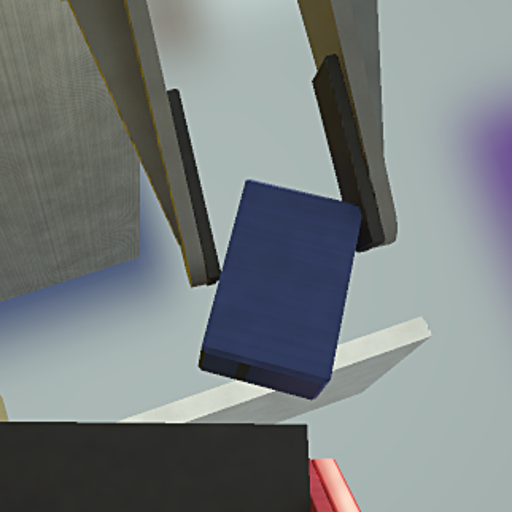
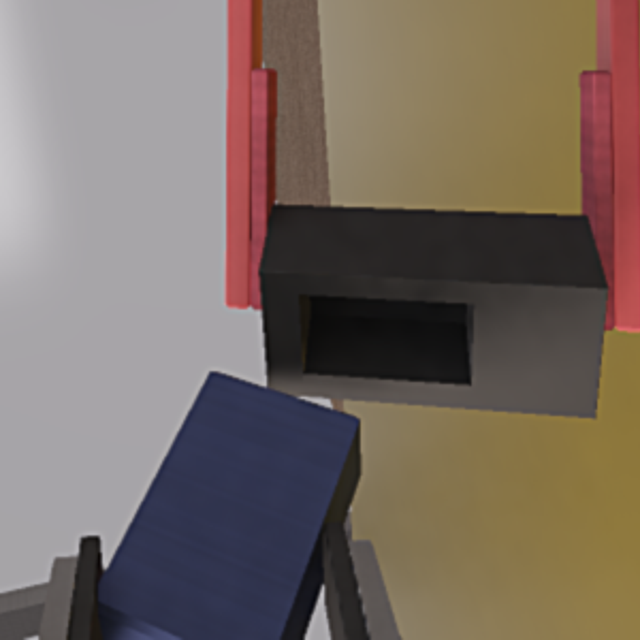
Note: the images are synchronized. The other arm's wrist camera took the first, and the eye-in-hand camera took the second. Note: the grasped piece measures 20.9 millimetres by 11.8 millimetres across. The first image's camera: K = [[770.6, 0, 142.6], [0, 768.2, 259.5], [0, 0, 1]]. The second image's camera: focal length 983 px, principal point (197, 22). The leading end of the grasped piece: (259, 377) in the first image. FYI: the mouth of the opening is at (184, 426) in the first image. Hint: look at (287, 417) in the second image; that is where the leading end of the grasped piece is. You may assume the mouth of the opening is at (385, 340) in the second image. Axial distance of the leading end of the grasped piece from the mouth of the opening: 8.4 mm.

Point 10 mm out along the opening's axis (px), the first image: (183, 361)
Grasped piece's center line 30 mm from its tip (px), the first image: (295, 222)
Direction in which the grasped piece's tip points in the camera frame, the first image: [-0.27, 0.88, -0.39]
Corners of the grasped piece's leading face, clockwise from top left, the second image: (218, 371), (355, 416), (357, 463), (225, 417)
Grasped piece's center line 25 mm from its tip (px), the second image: (210, 595)
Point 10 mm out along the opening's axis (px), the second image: (384, 394)
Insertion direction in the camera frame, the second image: [0.19, -0.40, 0.90]
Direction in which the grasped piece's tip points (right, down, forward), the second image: [0.42, -0.53, 0.73]
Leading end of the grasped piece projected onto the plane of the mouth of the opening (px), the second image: (293, 371)
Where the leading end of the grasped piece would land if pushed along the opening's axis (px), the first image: (261, 428)
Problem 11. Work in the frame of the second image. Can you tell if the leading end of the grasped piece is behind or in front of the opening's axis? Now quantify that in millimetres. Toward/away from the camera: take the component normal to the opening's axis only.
Behind, 7.9 mm
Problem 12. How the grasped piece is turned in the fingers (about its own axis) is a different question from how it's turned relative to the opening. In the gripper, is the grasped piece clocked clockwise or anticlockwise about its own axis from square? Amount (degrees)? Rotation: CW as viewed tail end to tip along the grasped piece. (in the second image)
Anticlockwise, 5°
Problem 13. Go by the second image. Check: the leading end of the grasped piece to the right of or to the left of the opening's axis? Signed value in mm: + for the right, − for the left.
-12.2
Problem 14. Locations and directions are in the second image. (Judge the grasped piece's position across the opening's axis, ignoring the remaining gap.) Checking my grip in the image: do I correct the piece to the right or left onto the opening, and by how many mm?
Right, 12.2 mm
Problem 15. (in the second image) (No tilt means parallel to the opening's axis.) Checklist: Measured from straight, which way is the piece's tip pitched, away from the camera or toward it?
The tip is pitched 11° toward the camera.
